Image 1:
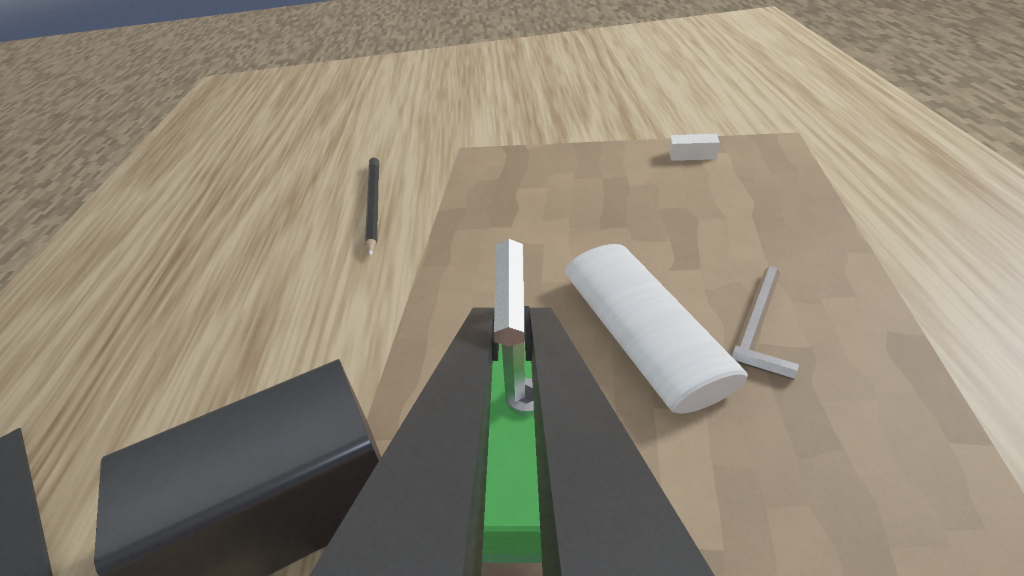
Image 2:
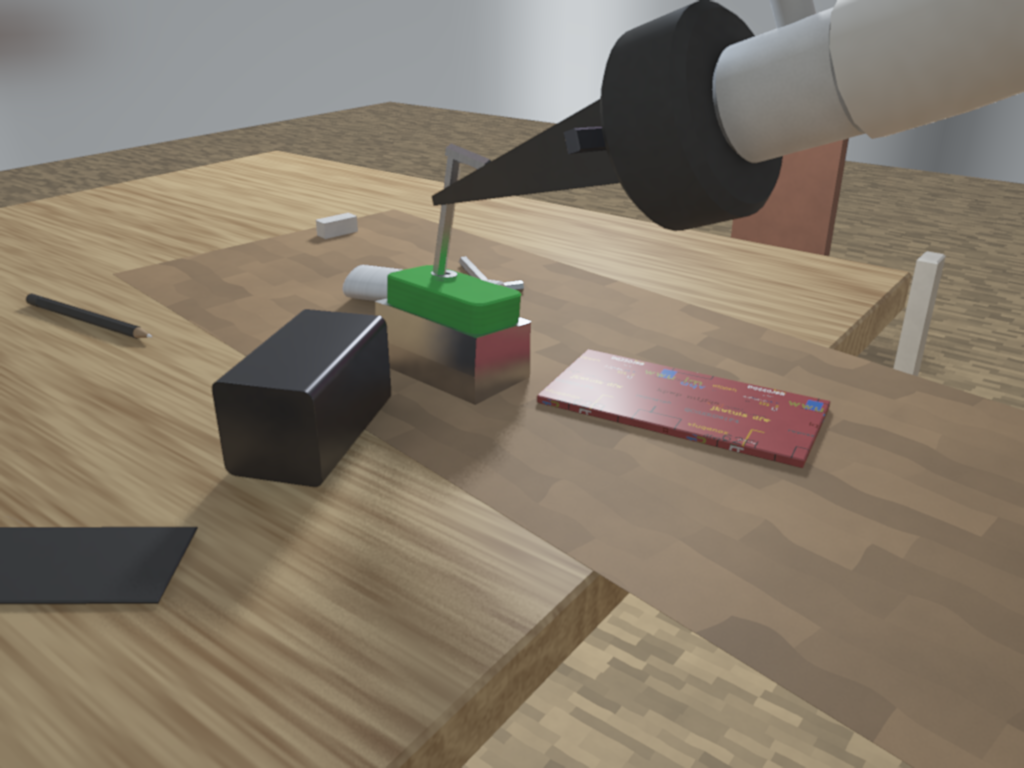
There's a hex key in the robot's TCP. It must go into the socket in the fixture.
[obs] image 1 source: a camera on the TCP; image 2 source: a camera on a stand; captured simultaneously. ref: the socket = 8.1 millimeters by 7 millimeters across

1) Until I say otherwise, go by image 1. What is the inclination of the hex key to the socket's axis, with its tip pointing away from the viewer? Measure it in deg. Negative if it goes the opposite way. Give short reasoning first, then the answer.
If it were straight, the hex key would be seen about 38° from end-on
It's seen about 29° from end-on
Its back end leans 38 - 29 = 9° toward the viewer, so its tip points away from the viewer
So: 9
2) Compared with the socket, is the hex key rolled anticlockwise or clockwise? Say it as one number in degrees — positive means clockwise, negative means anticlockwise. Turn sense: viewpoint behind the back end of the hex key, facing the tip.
0
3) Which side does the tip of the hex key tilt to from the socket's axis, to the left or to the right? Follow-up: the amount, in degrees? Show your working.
Tip at (515, 392)
50 mm back along its center line: (511, 299)
If it were straight, that would be at (515, 279)
The difference has a component of 4.2 px to the left
At about 3.66 px/mm, that's 4.2 / 3.66 = 1.1 mm
Its back end leans asin(1.1 / 50) = 1° that way, so its tip points to the right
So: right, 1 degree
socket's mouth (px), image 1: (526, 394)
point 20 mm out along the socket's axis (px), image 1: (527, 354)
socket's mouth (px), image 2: (444, 273)
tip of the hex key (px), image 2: (439, 273)
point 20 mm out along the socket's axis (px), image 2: (445, 236)
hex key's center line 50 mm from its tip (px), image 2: (451, 182)
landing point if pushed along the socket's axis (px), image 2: (439, 274)
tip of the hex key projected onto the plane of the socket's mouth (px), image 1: (515, 393)
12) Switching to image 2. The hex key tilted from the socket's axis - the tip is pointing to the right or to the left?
left
